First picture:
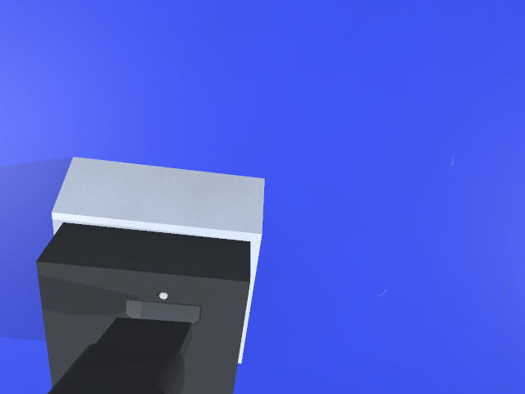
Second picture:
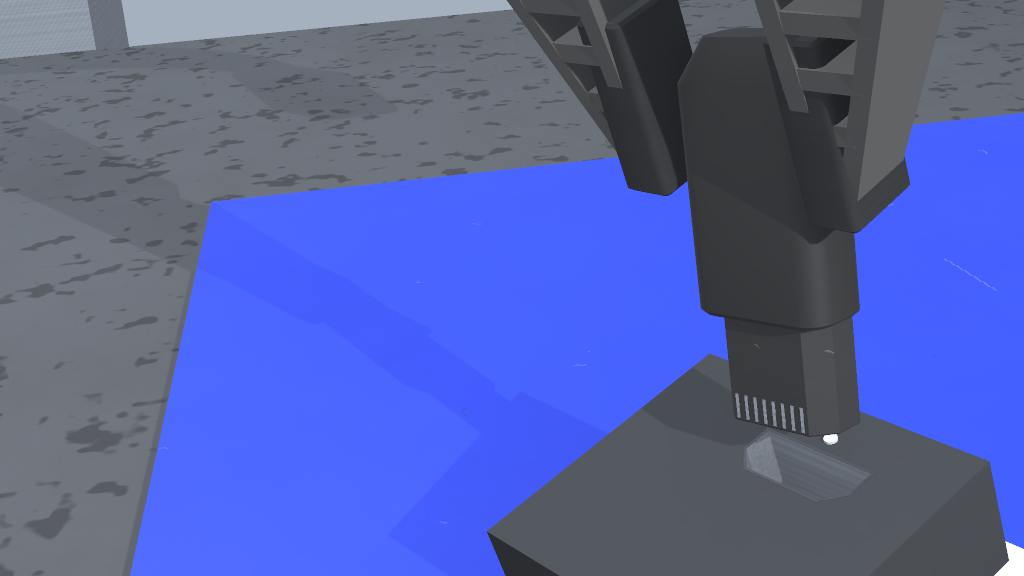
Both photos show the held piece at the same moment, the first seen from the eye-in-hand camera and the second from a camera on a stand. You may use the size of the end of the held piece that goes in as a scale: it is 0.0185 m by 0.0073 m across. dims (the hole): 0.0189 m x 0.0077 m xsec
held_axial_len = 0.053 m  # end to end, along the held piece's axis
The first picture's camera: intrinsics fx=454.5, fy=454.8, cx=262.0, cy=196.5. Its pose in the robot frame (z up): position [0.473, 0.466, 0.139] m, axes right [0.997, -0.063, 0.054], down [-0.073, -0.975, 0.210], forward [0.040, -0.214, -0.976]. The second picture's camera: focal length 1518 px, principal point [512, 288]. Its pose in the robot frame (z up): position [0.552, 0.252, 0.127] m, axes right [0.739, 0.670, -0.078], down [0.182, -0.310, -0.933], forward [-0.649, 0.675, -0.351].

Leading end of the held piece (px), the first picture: [154, 333]
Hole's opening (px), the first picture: [162, 314]
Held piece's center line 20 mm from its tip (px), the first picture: [126, 380]
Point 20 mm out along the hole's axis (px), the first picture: [147, 378]
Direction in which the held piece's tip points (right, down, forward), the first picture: [0.05, -0.19, 0.98]
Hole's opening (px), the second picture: [799, 467]
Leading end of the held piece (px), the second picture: [788, 419]
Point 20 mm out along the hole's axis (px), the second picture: [767, 351]
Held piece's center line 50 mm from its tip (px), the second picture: [755, 53]
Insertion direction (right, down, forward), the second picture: [0.30, 0.82, 0.49]
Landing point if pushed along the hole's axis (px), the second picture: [800, 461]
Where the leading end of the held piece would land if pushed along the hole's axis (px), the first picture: [160, 311]

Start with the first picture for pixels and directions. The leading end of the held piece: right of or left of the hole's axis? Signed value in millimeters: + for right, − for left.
-0.9

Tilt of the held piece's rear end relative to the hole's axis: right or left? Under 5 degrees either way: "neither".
Left

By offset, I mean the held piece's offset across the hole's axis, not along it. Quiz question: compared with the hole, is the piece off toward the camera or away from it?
Toward it

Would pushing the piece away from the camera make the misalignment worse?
No

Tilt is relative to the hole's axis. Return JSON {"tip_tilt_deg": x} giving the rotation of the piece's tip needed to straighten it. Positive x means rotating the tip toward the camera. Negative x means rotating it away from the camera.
{"tip_tilt_deg": 16}

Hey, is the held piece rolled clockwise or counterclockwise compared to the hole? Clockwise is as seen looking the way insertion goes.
Counterclockwise
